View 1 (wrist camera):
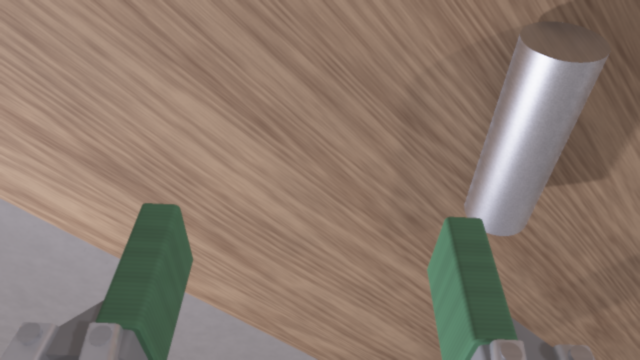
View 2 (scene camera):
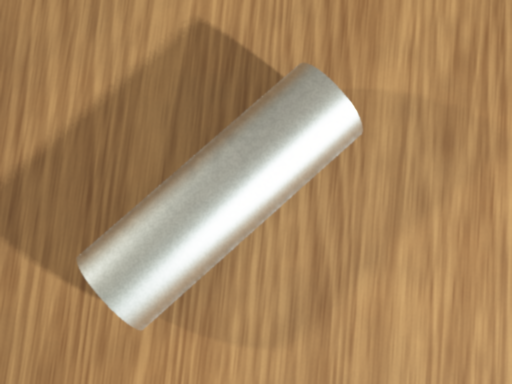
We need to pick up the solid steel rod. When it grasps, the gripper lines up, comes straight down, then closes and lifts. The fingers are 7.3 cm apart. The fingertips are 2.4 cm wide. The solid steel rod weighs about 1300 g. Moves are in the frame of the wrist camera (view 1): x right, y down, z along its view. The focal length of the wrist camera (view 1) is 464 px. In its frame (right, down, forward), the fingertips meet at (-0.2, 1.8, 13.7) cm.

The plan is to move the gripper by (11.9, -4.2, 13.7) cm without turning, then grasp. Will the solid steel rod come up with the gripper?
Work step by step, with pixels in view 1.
Open fingertips: (456, 135) and (579, 141)
Their height above the table: 1.5 cm
Way in: clear.
The fingers overlap it by 2.6 cm from their tips.
Width at the pads: 4.1 cm
Once gripped, the pads press on it head-on.
Weight: about 1300 g
Center of mass: (524, 140), 0.3 cm horizontally from the middle of where it's gripped
The pads can hold that.
Answer: Yes.

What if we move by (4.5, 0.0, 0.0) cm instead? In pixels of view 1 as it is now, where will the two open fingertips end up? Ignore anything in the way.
(340, 234) and (587, 244)

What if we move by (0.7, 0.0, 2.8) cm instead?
(229, 224) and (433, 233)
